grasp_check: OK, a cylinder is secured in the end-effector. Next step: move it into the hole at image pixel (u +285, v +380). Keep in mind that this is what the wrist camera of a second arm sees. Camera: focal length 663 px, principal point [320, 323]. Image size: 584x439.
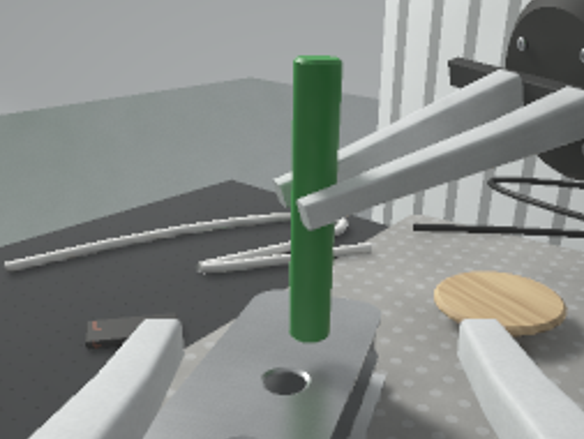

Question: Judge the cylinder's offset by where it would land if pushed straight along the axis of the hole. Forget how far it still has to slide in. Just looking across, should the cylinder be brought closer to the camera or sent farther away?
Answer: closer

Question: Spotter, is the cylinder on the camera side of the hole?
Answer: No

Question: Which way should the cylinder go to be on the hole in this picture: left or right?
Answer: left
